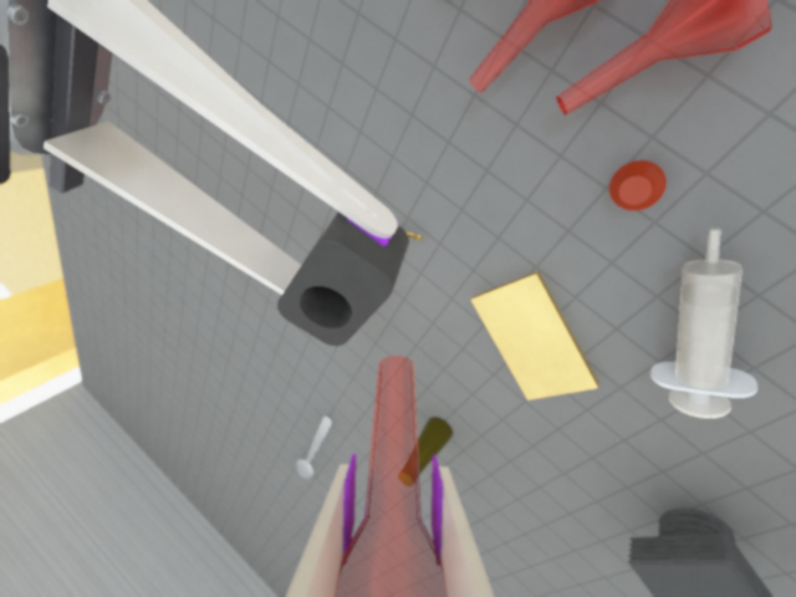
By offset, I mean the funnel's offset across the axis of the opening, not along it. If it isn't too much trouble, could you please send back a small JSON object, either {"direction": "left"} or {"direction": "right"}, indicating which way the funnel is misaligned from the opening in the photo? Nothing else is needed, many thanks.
{"direction": "right"}
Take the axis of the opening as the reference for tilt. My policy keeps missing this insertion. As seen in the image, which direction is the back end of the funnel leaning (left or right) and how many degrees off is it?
Right, 13 degrees
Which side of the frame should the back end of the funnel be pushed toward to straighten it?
Left
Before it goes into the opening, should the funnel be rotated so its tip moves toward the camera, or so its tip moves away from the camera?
It should be rotated so its tip moves away from the camera.
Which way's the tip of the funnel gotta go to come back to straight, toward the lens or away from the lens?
Away
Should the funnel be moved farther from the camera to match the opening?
Yes
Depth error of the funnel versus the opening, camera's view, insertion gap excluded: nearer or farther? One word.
nearer
